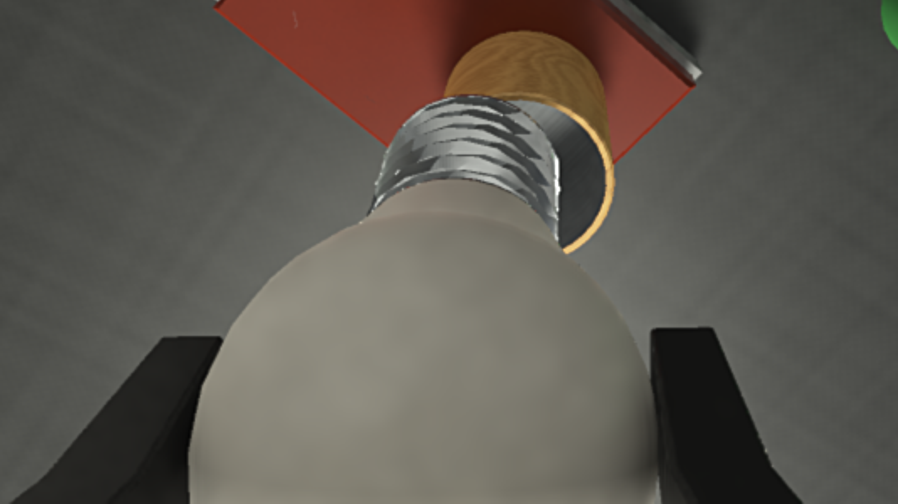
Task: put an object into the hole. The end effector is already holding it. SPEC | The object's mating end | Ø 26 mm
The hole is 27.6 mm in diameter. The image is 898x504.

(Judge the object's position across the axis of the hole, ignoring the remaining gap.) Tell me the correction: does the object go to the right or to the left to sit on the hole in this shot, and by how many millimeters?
To the right, 7.2 millimeters

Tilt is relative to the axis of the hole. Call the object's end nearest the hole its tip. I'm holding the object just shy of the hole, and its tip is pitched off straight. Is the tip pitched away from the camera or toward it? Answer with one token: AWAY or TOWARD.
TOWARD

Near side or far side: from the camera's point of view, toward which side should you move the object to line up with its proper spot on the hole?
Far side

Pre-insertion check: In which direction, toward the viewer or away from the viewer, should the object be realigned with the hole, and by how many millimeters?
Away from the viewer, 3.8 mm
